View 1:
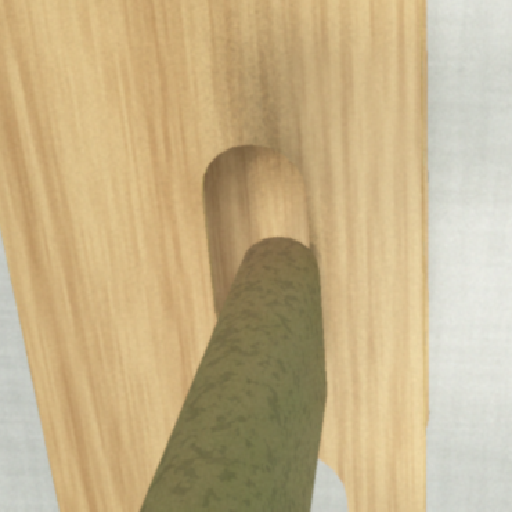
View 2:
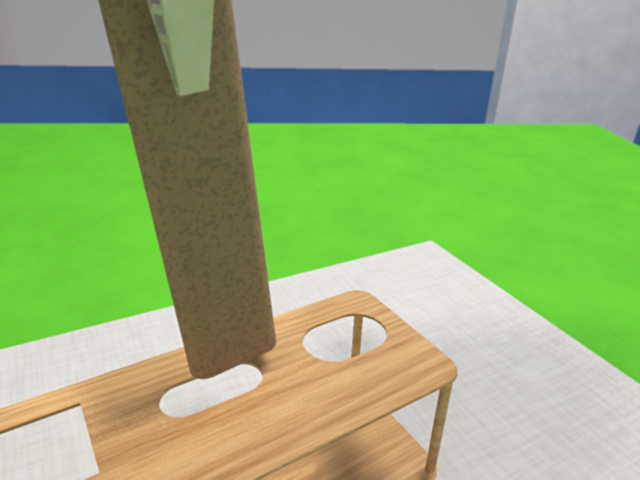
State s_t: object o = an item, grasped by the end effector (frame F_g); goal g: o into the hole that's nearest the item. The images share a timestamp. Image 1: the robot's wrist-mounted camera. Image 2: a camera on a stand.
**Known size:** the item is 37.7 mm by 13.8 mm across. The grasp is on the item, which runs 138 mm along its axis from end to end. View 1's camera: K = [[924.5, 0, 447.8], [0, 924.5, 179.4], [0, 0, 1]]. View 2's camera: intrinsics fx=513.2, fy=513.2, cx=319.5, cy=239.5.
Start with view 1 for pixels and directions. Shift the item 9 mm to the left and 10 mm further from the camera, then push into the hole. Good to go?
Not yet. That move goes the wrong way. Tilt the item's back end 5.0° further from the camera, pivoting on its tip. Shift the item 9 mm to the left and 10 mm nearer to the camera. Then guide it straight in.
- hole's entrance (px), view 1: [259, 253]
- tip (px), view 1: [284, 333]
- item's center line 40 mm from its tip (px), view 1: [250, 472]
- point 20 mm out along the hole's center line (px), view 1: [237, 311]
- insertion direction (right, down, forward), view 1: [-0.01, -0.40, 0.92]
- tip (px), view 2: [234, 354]
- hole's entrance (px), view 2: [212, 387]
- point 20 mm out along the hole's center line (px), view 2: [208, 348]
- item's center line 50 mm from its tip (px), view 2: [214, 250]
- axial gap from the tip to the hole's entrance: 8 mm
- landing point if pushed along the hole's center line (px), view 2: [235, 369]
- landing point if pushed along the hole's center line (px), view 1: [291, 310]
